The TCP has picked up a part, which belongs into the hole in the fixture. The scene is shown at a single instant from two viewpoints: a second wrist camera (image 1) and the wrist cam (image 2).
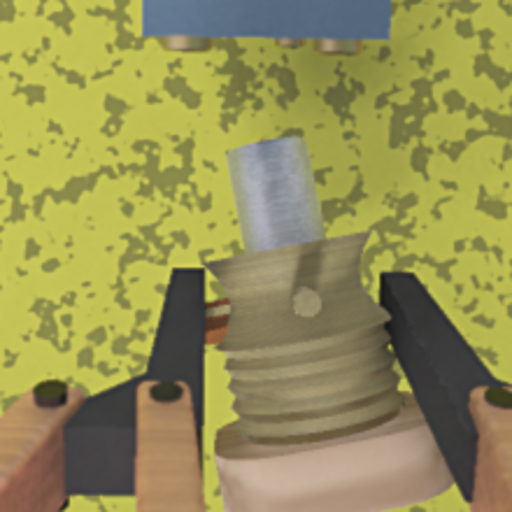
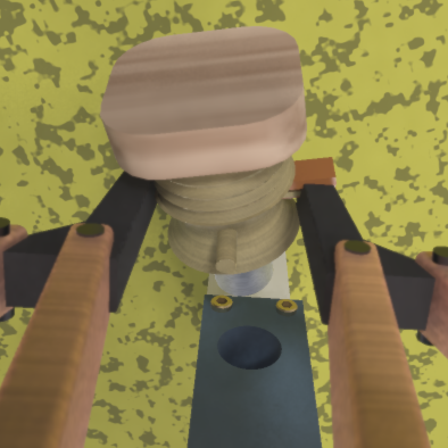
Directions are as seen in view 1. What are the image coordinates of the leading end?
[265, 145]
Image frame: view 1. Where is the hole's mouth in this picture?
[253, 37]
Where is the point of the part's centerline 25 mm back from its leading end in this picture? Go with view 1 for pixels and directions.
[291, 274]
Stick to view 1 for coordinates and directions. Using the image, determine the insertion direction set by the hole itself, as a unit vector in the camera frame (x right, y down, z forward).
[0.02, -0.99, -0.10]
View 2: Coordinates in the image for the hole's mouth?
[249, 346]
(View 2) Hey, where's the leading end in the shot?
[244, 273]
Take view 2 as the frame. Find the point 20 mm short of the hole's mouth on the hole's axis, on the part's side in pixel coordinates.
[255, 286]
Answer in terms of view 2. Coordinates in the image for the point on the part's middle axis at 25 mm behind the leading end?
[230, 207]
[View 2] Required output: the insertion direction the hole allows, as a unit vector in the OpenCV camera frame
[-0.09, 0.91, 0.40]
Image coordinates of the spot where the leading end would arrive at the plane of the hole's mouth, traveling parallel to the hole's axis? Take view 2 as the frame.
[239, 336]
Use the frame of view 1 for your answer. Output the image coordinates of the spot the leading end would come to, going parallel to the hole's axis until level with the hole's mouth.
[268, 37]
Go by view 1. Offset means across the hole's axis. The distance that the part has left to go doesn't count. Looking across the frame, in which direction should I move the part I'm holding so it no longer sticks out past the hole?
To the left.
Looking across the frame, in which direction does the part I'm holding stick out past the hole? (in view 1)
To the right.
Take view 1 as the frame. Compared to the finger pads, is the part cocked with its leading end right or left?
Left
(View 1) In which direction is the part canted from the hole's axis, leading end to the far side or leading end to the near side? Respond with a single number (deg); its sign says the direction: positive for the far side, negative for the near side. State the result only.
16
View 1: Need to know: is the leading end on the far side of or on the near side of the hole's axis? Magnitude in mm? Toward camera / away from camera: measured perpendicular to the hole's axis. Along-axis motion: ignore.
4.5 mm to the far side
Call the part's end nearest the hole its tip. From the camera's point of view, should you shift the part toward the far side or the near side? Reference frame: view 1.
The near side
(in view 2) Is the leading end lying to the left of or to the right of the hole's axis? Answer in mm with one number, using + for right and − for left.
-3.2
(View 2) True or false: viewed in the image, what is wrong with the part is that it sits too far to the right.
False
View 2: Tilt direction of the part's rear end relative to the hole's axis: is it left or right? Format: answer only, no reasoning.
Left
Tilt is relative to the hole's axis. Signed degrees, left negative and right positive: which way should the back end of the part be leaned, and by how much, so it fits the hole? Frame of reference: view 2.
+11°
